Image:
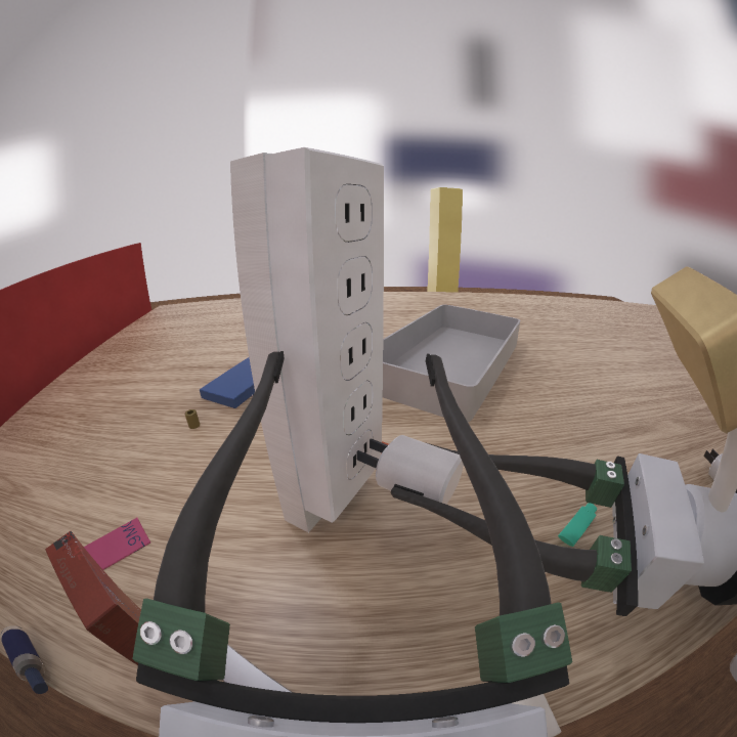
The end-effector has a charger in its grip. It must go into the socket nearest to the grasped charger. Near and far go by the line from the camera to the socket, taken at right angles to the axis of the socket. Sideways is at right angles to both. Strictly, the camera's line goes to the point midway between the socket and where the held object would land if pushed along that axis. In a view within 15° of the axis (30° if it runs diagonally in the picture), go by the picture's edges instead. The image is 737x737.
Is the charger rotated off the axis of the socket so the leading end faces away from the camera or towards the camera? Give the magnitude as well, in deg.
4° away
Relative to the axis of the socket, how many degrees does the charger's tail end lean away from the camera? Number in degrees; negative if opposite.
-4
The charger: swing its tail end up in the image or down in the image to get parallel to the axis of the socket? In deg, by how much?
4° up
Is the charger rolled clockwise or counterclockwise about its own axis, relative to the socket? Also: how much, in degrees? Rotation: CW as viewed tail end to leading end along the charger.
0°
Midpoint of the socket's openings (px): (360, 454)
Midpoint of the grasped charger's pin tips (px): (363, 448)
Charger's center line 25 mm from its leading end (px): (402, 464)
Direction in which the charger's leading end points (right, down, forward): [-0.84, -0.24, 0.49]
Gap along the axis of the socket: 1 mm
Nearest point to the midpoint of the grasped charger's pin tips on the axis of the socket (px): (362, 455)
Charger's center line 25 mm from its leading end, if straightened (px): (404, 462)
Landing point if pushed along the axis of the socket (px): (361, 448)
